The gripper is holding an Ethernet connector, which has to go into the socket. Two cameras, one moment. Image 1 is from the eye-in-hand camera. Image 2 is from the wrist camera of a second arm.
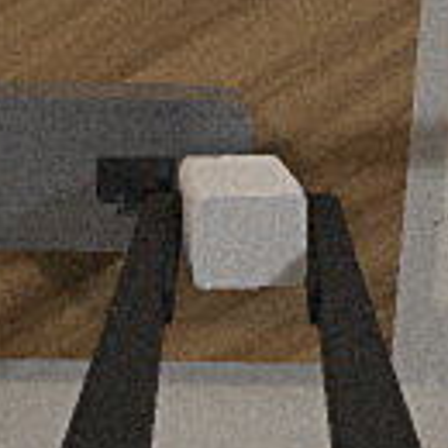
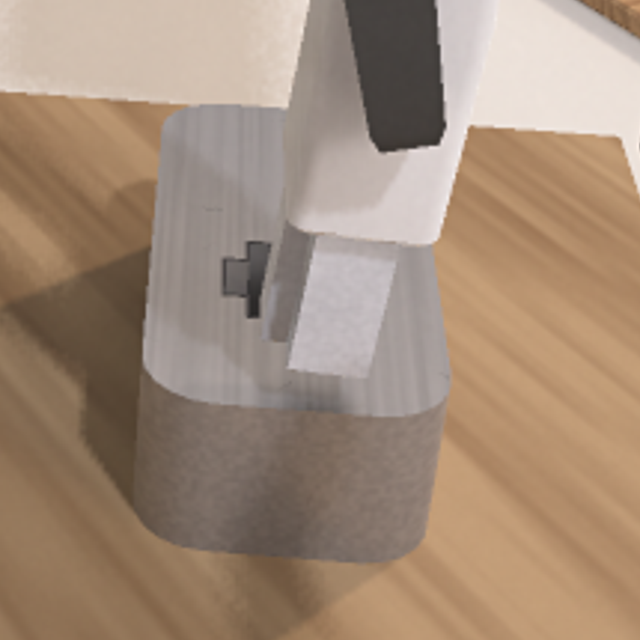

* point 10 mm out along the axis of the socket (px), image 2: [299, 188]
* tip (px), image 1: [222, 175]
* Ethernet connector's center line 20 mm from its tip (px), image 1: [233, 203]
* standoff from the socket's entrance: 0.49 cm
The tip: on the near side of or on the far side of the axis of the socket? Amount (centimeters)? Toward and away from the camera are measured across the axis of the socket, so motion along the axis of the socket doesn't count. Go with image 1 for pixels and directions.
0.57 cm to the near side
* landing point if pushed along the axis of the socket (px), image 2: [318, 377]
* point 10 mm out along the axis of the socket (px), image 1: [128, 196]
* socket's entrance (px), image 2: [288, 281]
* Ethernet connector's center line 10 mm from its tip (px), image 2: [346, 237]
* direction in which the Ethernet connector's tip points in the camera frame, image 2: [-0.11, 0.80, 0.58]
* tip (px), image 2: [324, 330]
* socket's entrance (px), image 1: [135, 180]
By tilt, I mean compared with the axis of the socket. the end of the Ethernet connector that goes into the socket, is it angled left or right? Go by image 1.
left
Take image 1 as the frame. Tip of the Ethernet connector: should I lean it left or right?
Right.
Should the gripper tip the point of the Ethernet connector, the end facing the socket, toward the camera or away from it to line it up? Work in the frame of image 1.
Toward the camera
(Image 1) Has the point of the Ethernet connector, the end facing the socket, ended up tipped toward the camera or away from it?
Away from it
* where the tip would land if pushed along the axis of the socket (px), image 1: [223, 168]
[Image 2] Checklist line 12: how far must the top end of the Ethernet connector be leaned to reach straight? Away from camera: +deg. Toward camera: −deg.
5°
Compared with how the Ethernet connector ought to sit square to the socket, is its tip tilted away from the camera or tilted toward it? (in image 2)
Away from the camera
